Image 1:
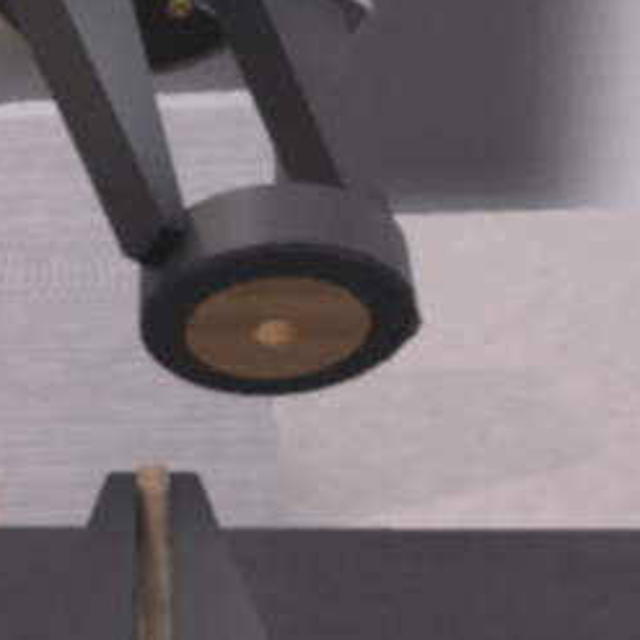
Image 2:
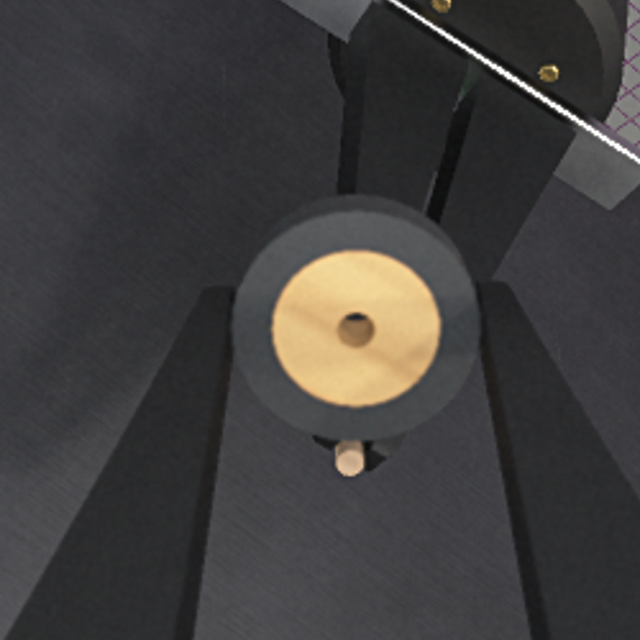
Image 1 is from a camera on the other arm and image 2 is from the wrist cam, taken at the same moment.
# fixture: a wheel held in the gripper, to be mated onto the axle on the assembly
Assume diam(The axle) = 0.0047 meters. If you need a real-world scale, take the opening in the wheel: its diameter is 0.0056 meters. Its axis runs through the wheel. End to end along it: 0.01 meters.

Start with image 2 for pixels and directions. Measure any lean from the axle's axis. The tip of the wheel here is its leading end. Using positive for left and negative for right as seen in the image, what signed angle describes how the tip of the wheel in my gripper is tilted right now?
-3.5°
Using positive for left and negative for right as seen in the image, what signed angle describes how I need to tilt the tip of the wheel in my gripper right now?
3.5°
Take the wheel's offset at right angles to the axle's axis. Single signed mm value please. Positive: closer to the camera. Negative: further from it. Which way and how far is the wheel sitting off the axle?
31.3
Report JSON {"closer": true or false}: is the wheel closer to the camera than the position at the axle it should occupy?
{"closer": true}
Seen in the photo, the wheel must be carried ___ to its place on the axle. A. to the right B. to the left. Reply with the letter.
B
